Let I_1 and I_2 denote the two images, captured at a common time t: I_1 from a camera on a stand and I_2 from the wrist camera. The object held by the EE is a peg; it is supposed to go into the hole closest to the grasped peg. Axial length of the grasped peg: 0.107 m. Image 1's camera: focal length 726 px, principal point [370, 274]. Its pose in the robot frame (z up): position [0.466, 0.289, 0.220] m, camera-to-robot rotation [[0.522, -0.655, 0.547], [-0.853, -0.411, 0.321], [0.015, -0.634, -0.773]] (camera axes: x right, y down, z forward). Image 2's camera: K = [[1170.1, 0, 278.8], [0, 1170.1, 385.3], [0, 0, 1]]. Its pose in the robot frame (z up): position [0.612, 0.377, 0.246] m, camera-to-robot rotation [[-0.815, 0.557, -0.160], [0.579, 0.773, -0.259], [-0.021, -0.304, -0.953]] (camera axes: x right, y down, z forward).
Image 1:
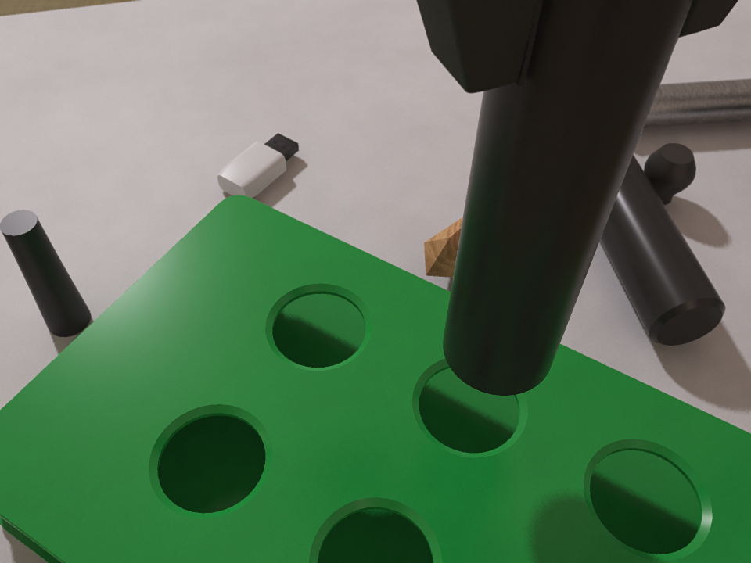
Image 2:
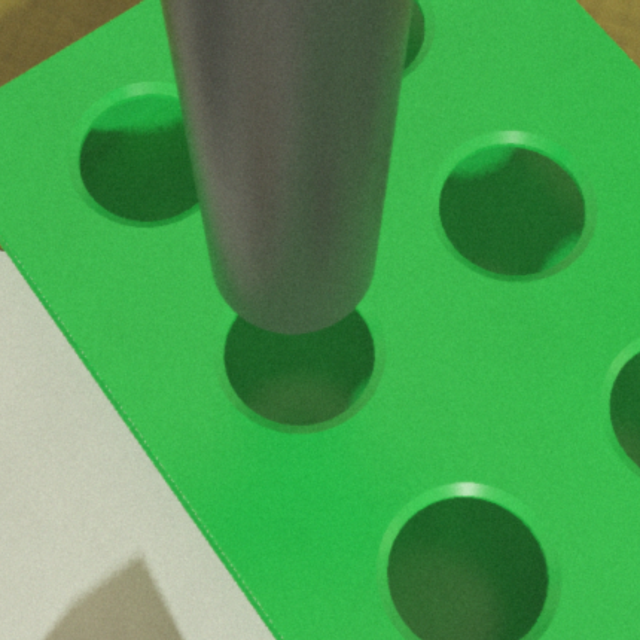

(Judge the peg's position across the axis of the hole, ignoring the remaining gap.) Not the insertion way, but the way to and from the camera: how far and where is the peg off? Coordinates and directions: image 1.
2.6 mm too close to the camera
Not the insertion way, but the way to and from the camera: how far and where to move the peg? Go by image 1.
2.6 mm farther from the camera
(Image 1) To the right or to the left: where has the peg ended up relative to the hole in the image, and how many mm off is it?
To the right, 3.4 mm
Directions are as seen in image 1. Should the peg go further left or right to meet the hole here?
left
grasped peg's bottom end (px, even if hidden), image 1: [496, 352]
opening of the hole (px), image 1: [469, 403]
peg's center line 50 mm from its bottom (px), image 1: [534, 210]
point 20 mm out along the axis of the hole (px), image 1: [478, 366]
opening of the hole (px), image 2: [299, 350]
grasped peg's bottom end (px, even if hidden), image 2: [293, 261]
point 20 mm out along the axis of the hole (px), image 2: [298, 312]
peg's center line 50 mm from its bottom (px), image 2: [289, 98]
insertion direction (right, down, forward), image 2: [0.02, 0.30, 0.95]
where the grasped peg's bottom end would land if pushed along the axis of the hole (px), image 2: [294, 329]
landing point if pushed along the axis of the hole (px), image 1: [479, 415]
